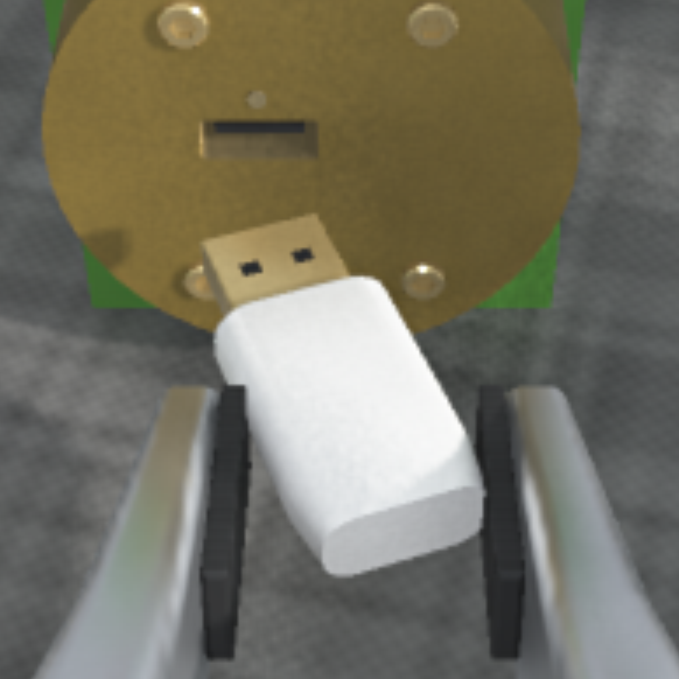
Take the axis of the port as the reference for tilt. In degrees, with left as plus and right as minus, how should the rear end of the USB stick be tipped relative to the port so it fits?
+21°

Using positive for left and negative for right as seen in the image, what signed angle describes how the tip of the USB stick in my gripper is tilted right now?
21°

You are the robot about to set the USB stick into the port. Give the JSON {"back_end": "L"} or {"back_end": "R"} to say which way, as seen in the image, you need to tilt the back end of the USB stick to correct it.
{"back_end": "L"}

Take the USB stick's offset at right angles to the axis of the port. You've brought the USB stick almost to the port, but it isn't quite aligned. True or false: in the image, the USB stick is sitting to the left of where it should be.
False

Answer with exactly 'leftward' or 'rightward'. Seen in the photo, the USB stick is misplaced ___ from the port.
rightward

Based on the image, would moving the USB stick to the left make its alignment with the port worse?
No

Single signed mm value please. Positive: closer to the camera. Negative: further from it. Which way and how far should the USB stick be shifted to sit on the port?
-1
